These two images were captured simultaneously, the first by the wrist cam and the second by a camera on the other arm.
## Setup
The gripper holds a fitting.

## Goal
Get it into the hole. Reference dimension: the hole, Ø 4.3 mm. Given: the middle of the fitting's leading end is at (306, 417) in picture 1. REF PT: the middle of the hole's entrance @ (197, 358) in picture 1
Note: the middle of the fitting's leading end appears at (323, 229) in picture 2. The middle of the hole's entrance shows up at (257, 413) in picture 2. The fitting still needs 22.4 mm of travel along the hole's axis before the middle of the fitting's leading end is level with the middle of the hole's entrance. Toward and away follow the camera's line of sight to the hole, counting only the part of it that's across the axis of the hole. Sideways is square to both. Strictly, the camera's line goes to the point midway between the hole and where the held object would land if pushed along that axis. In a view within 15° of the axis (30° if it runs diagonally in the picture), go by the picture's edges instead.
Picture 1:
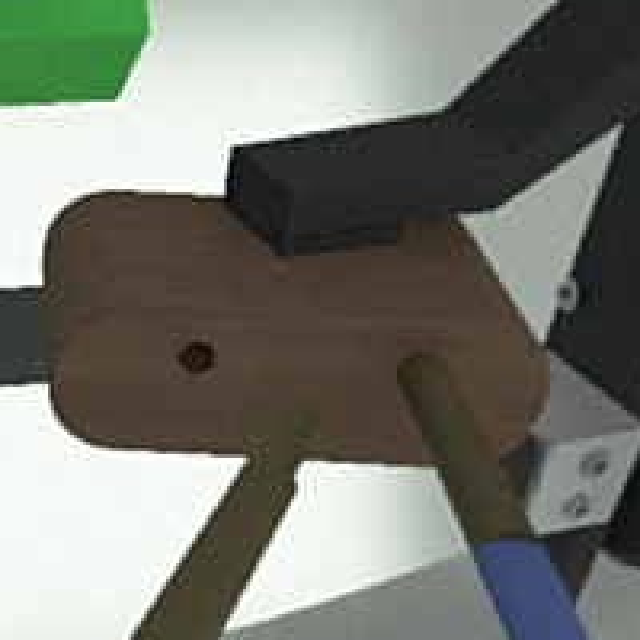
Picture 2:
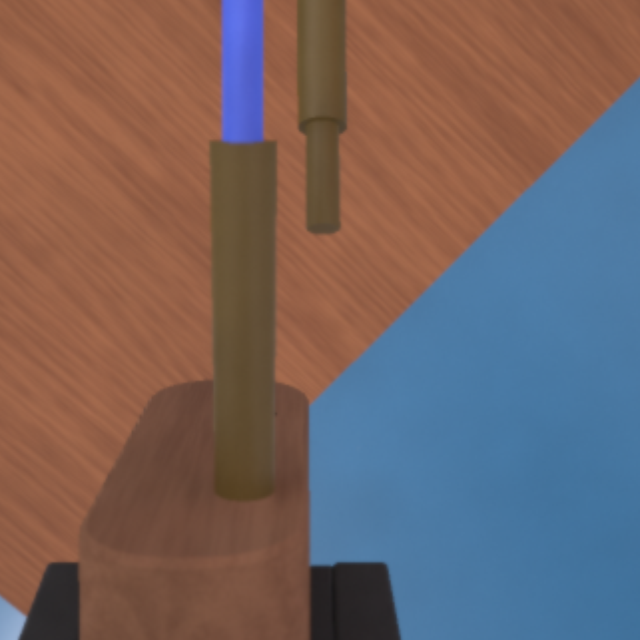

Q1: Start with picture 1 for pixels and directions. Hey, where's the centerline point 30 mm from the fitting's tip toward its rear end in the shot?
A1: (201, 594)

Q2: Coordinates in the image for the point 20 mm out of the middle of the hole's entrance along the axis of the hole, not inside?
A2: (221, 462)

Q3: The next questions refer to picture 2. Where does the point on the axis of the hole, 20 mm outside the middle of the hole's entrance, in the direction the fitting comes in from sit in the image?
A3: (256, 243)

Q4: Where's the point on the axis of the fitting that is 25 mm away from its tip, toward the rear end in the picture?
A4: (321, 30)

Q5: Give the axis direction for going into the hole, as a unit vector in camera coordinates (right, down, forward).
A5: [0.00, 1.00, 0.07]

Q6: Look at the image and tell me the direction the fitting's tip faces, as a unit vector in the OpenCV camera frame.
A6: [0.00, 0.92, -0.39]

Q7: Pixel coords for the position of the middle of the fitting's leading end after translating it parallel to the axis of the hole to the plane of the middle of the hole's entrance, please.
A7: (322, 430)

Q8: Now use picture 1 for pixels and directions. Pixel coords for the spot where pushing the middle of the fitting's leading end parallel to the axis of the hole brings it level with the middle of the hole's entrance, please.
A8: (268, 302)

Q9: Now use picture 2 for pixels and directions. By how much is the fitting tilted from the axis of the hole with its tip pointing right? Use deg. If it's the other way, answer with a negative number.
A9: 0

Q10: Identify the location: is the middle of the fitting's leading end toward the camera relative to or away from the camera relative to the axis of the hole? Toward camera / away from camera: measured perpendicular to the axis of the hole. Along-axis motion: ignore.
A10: toward

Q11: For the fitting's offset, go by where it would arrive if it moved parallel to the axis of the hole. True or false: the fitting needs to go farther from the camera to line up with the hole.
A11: True

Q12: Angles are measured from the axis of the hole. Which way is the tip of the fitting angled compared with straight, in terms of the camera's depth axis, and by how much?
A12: Toward the camera, 27°

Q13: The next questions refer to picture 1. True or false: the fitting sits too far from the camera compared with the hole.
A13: False

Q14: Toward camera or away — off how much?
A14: 4 mm toward the camera.
